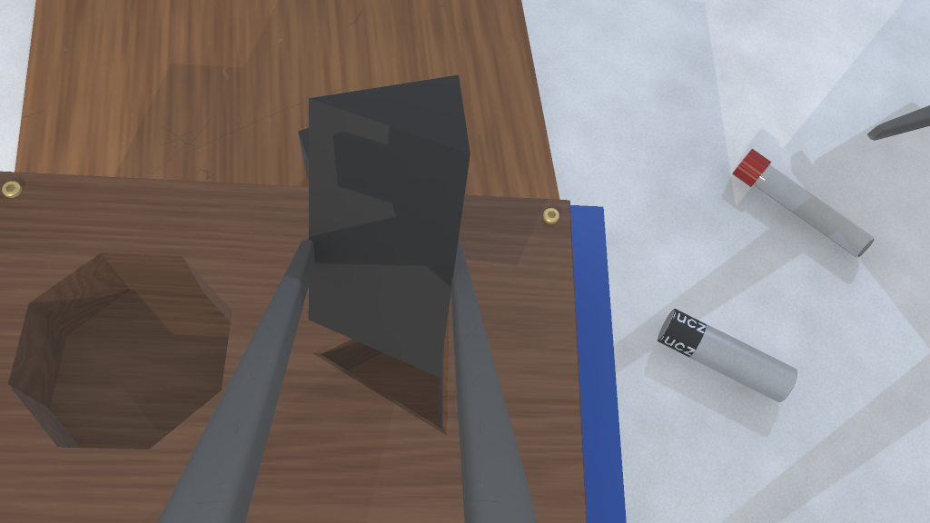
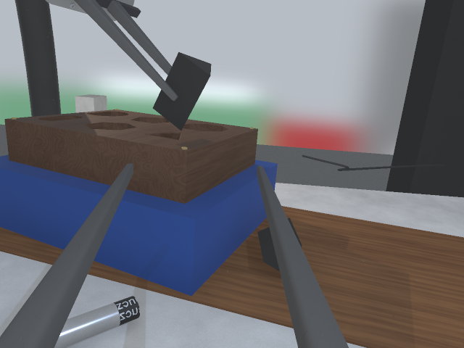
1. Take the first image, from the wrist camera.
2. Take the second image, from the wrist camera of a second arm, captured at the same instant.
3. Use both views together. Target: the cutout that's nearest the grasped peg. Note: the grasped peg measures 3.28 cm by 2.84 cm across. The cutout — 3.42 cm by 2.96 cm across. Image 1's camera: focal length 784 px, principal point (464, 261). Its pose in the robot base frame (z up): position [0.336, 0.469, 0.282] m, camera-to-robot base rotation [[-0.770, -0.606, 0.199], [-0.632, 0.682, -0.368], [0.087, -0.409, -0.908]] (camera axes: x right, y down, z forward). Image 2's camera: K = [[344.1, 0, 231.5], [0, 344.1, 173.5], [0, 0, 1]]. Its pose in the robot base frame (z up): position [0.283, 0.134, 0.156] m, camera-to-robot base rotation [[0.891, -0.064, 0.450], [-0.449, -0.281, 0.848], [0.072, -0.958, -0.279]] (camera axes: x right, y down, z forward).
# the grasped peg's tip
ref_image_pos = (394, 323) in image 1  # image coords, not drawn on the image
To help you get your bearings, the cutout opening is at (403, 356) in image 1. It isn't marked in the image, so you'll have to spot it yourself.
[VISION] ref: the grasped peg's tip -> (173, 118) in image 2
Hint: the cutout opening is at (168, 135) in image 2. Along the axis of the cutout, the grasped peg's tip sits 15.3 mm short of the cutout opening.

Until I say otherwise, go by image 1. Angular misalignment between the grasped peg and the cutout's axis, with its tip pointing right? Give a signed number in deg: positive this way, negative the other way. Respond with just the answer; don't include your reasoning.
-2
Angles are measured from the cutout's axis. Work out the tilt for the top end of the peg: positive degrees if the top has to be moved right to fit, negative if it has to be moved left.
-2°
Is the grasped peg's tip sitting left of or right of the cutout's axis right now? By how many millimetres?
left, 2.3 mm
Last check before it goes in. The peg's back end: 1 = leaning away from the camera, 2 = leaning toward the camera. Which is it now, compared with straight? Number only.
1
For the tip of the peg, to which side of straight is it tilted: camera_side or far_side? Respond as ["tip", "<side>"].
["tip", "camera_side"]
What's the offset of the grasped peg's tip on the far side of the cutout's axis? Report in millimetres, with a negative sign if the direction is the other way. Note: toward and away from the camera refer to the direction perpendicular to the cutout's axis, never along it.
+2.7
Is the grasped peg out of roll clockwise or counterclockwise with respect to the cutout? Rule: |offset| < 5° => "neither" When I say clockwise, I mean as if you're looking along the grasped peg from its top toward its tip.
neither
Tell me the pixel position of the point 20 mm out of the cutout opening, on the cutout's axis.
(404, 328)
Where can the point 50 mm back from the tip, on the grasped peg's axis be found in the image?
(411, 121)
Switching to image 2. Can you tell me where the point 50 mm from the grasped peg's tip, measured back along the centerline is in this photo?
(198, 67)
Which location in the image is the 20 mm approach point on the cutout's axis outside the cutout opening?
(168, 112)
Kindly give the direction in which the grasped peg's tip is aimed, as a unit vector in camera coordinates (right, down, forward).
[-0.49, 0.74, 0.46]
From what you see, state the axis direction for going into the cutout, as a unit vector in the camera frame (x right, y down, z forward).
[-0.07, 0.96, 0.28]
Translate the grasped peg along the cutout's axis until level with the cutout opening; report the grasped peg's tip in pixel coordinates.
(172, 135)
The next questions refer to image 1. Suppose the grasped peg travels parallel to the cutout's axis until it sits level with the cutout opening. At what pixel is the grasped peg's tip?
(393, 344)
